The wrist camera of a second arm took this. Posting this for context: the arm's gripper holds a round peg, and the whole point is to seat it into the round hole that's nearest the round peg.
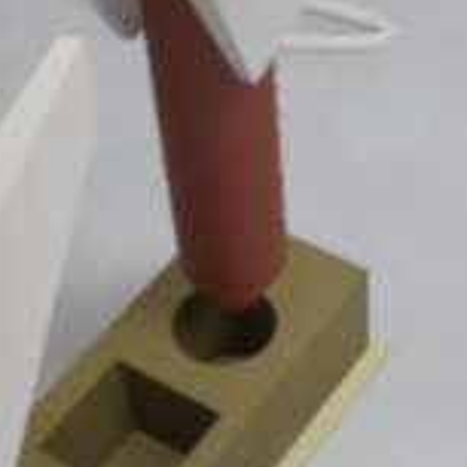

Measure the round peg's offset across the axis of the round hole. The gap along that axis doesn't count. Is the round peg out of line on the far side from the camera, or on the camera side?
On the far side from the camera, 4.3 mm.

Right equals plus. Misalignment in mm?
4.0 mm
